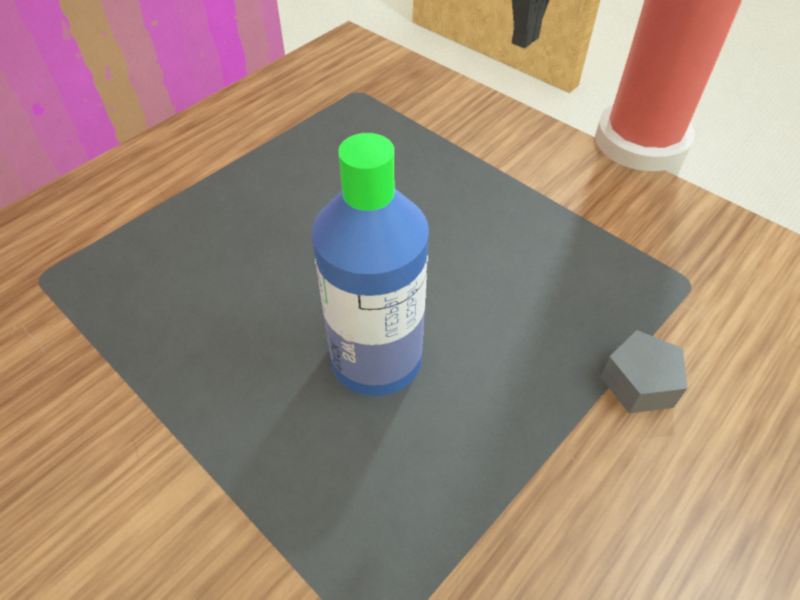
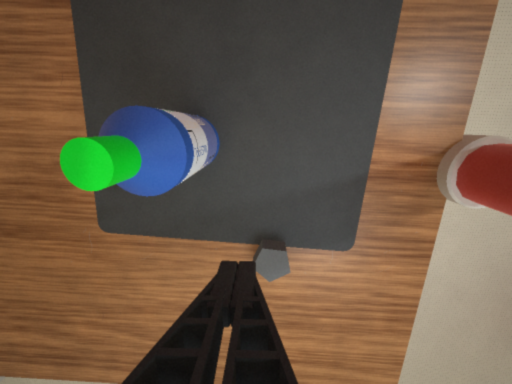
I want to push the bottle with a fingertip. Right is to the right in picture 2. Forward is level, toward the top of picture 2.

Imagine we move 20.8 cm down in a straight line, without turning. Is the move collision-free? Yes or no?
Yes
